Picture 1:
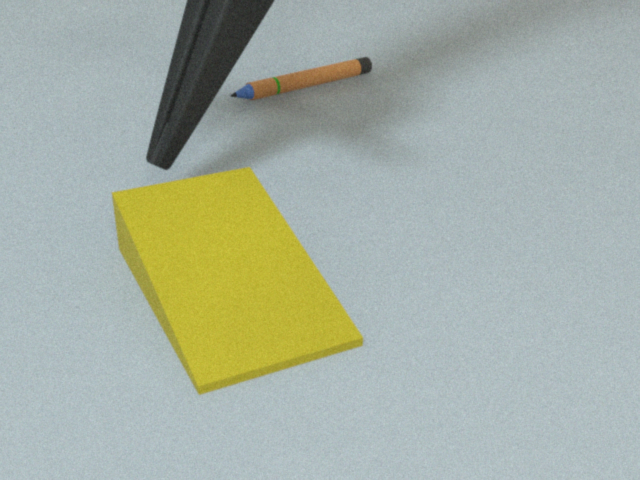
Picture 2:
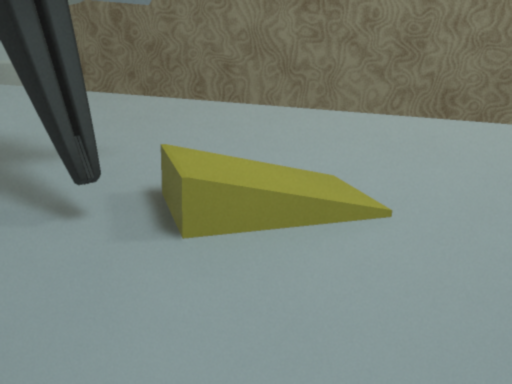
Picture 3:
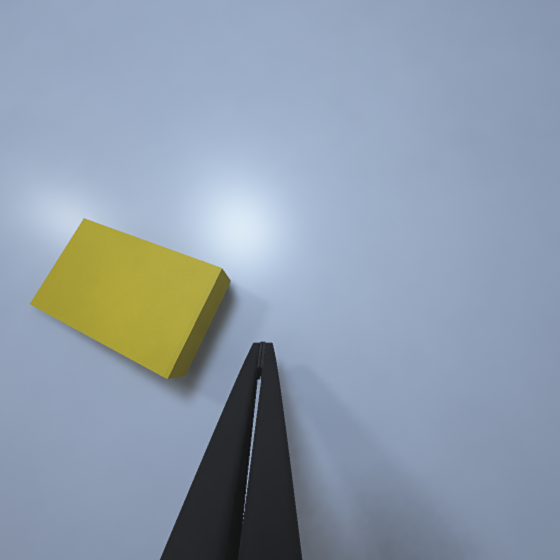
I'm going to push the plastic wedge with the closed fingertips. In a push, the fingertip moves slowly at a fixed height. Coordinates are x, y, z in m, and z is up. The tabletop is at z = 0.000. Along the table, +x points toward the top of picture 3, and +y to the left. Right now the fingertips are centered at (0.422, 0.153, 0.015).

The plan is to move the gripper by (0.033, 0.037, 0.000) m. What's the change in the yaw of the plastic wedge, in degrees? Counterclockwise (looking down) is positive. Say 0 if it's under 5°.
18

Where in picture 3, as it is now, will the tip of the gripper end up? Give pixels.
(183, 272)

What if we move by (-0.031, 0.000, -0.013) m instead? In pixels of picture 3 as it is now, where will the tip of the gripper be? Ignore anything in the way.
(264, 421)

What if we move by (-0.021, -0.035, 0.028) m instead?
(365, 409)

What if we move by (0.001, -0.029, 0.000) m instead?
(331, 345)

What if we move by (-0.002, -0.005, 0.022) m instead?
(272, 350)
